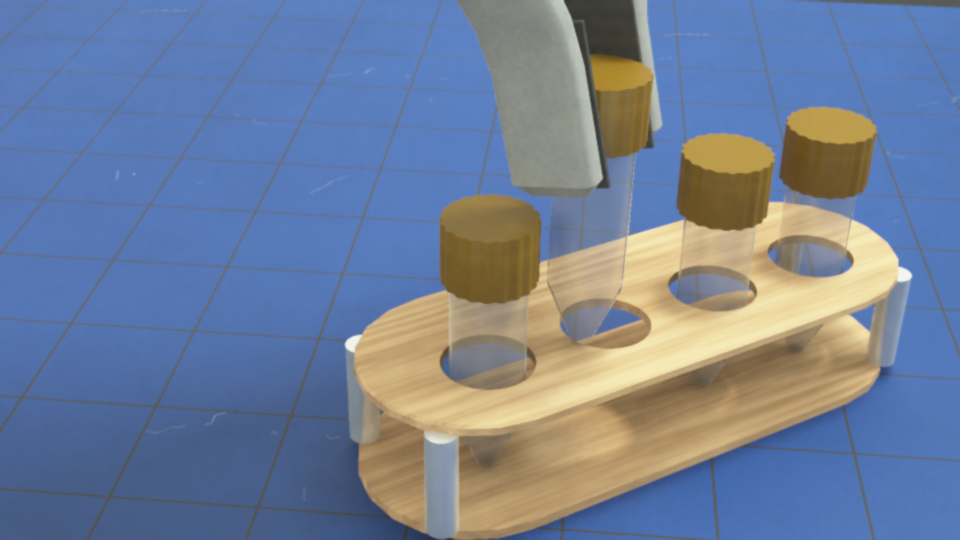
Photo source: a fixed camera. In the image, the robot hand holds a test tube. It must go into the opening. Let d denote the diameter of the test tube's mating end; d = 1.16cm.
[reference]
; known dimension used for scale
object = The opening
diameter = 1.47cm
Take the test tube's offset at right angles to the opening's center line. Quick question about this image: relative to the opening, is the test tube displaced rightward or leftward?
It's displaced leftward.

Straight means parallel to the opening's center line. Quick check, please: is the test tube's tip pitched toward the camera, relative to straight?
Yes

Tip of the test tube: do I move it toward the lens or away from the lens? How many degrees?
Away from the lens, 2°

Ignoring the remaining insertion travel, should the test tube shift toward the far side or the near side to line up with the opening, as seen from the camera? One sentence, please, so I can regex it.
It should shift toward the far side.

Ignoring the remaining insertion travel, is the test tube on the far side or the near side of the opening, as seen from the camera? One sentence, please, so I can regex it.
It is on the near side.
